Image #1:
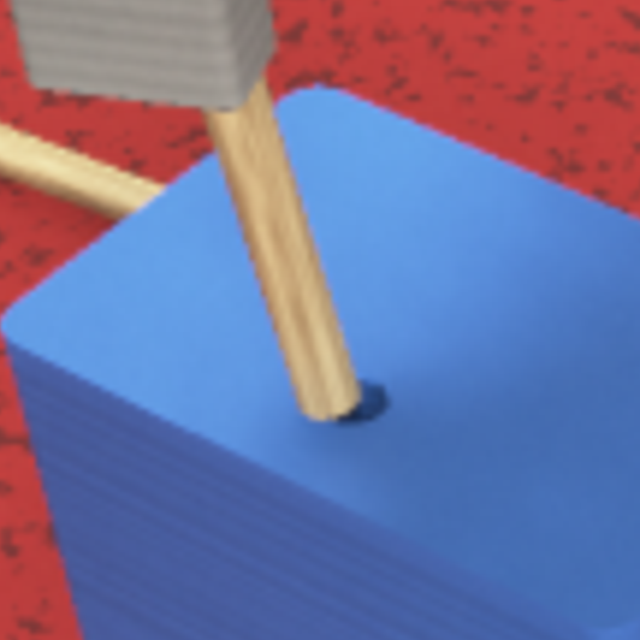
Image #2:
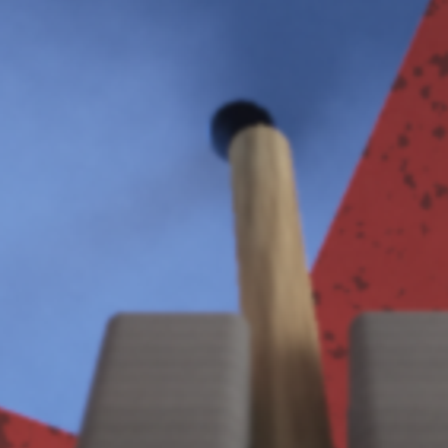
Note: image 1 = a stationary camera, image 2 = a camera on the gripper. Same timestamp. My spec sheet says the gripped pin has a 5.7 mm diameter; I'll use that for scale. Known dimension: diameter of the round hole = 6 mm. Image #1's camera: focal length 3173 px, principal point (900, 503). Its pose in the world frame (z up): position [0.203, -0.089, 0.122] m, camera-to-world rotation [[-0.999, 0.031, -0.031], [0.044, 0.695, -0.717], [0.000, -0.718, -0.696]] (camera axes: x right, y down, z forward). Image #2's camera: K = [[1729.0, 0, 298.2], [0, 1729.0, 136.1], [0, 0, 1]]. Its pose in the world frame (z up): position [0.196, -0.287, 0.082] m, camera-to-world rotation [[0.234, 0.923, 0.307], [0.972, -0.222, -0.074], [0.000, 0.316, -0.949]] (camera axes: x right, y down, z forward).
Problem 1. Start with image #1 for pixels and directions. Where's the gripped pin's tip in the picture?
(328, 396)
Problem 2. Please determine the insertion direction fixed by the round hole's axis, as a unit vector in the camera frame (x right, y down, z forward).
[0.00, 0.72, 0.70]
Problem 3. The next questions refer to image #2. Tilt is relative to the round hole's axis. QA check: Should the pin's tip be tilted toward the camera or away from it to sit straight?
The tip should be tilted 4° away from the camera.
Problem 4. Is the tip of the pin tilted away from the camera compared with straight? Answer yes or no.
no
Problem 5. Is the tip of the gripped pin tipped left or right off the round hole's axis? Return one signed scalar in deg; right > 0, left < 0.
-4
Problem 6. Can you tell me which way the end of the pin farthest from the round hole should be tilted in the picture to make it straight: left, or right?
Left
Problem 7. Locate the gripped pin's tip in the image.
(259, 154)
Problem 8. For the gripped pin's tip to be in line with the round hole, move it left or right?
Left
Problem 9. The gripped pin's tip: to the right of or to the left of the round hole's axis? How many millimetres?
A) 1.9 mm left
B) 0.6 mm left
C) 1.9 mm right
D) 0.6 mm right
C
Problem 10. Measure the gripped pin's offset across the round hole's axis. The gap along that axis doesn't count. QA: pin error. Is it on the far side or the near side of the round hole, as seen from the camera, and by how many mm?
Far side, 1.5 mm
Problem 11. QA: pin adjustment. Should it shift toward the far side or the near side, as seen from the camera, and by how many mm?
Near side, 1.5 mm
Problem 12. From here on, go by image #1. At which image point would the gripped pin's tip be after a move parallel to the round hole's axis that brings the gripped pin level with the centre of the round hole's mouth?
(331, 410)
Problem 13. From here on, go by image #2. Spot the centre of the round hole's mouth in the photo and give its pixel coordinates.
(241, 132)
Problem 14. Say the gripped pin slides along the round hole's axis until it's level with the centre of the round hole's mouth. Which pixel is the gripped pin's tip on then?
(260, 148)
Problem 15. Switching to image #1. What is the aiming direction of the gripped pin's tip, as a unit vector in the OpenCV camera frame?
[0.09, 0.68, 0.73]
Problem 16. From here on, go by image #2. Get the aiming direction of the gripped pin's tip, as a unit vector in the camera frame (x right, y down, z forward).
[-0.06, -0.39, 0.92]
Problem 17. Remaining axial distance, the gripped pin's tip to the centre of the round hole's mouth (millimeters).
1.6 mm
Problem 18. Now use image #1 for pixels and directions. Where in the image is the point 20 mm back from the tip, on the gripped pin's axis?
(276, 231)
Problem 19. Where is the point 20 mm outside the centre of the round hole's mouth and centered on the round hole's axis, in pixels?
(326, 228)
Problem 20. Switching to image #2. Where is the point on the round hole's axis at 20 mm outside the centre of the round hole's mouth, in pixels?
(233, 208)
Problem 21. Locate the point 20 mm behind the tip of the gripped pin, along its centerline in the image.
(270, 252)
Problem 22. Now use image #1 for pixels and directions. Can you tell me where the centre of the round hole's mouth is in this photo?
(354, 399)
